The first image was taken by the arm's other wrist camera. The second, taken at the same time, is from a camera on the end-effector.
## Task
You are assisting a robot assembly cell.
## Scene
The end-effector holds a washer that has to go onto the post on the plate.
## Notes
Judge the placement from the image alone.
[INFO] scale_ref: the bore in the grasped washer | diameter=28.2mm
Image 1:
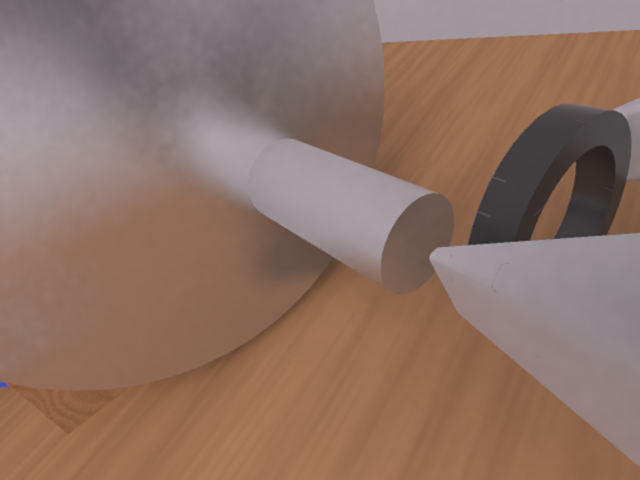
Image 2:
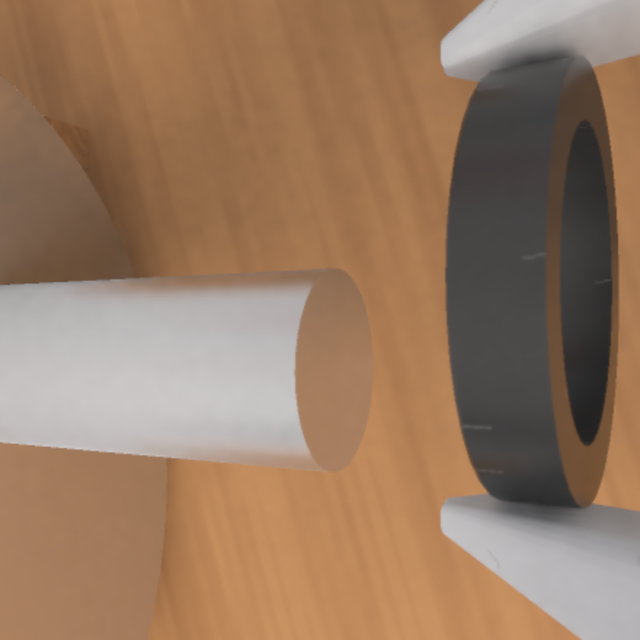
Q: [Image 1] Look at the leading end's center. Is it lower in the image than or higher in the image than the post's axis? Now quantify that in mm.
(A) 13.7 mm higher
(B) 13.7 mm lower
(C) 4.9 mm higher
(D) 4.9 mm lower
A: A

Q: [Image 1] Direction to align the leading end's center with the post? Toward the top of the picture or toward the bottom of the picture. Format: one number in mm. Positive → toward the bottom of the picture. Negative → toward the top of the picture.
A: +13.7

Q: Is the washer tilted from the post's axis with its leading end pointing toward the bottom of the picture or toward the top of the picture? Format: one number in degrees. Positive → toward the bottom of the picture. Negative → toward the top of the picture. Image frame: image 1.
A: 0

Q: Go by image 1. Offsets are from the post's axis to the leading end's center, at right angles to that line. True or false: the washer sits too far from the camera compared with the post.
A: False

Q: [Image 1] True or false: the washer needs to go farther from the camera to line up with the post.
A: True

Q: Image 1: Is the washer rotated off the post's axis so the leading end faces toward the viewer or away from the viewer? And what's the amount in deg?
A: 0°

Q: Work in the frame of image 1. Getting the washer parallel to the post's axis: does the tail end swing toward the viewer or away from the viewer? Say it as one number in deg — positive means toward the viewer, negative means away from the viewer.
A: 0
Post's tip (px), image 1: (419, 245)
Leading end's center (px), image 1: (532, 215)
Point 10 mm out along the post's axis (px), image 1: (457, 264)
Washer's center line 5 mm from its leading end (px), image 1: (560, 225)
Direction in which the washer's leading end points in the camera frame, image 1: [-0.63, -0.37, 0.69]
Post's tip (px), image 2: (337, 369)
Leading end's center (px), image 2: (504, 287)
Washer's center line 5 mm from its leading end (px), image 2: (565, 284)
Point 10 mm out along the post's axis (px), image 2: (426, 371)
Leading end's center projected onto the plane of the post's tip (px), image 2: (296, 294)
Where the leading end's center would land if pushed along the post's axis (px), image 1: (439, 182)

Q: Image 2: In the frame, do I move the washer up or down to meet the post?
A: down

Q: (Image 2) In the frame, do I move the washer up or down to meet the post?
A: down
